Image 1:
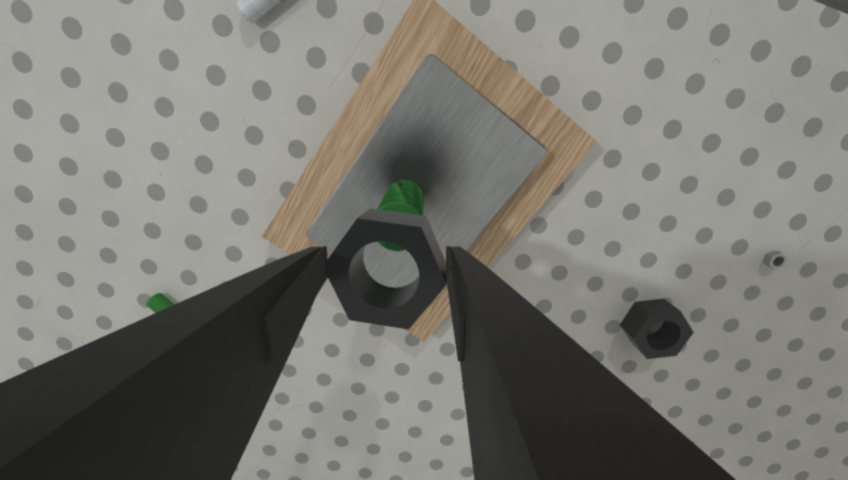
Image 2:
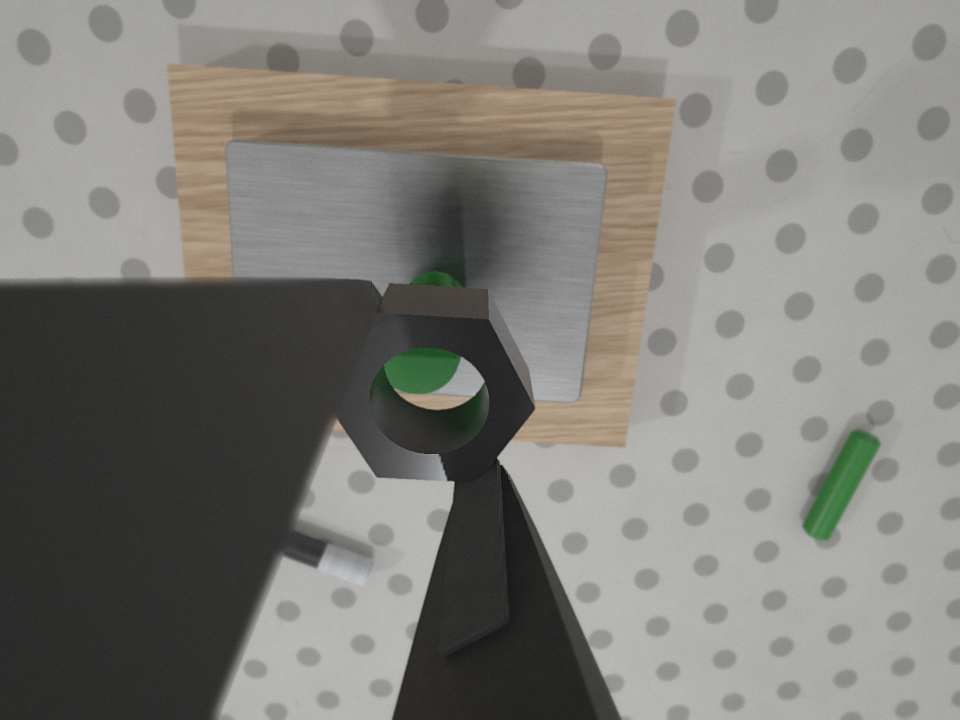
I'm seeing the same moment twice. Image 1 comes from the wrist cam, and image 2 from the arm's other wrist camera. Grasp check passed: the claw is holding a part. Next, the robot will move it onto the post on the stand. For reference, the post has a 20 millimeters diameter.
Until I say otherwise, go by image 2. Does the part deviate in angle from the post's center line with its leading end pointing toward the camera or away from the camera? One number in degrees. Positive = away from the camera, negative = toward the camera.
-6
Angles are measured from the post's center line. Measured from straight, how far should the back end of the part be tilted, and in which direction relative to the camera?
6°, toward the camera
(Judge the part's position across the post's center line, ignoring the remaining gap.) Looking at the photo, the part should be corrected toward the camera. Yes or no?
No
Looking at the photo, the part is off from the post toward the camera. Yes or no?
Yes
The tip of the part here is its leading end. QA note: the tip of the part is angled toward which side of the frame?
Left
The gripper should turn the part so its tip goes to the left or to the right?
So the tip goes to the right.
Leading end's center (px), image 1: (393, 258)
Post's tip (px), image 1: (397, 227)
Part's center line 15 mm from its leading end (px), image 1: (385, 273)
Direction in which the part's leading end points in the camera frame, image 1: [0.09, -0.25, 0.96]
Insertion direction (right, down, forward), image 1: [0.00, -0.30, 0.95]
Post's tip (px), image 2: (416, 355)
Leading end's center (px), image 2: (436, 363)
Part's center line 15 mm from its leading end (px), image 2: (430, 397)
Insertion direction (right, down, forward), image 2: [0.00, -0.30, 0.95]
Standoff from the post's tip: 16 mm
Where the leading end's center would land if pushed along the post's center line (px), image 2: (441, 341)
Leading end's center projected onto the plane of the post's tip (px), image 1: (396, 243)
